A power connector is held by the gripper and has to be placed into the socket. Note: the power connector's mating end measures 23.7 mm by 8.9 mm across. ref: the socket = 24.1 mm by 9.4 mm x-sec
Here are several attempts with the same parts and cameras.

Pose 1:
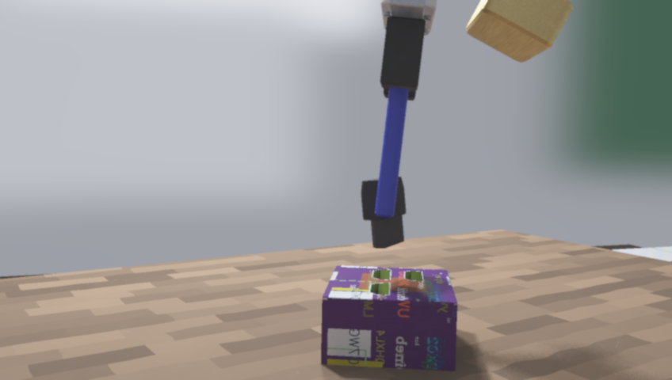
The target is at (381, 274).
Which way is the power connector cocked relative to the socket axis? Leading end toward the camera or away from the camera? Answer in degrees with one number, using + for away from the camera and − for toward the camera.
-2.5
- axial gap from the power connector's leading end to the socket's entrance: 18 mm

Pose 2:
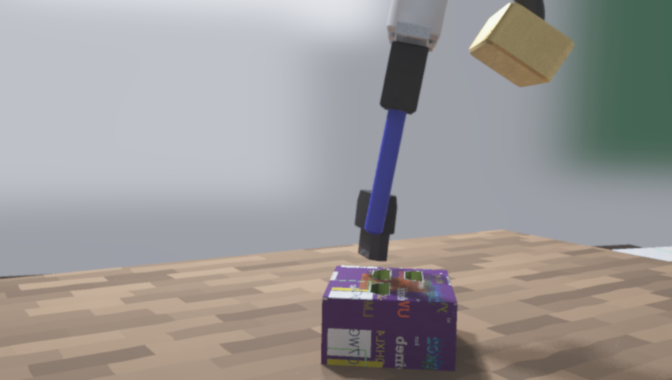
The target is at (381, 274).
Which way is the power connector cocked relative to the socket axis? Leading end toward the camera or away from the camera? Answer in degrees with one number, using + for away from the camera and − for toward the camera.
-1.1
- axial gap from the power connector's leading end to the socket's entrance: 10 mm

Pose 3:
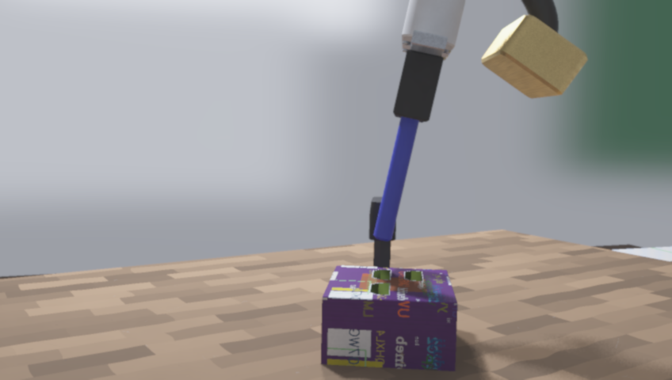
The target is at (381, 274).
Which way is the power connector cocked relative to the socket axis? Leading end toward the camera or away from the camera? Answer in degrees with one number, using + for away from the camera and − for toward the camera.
0.0
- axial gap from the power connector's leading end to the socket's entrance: 6 mm

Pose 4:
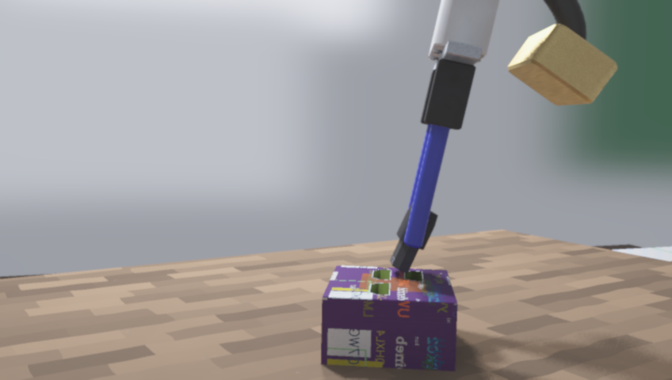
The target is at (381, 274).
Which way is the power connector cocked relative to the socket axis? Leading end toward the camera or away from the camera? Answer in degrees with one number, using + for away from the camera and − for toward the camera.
-4.5
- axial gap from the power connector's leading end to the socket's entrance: 4 mm

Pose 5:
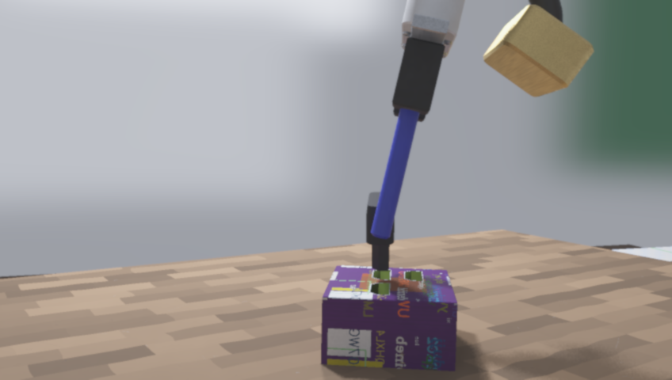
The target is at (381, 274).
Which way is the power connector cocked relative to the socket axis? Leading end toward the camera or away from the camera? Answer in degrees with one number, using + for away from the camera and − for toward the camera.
10.1
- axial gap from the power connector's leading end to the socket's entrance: 9 mm
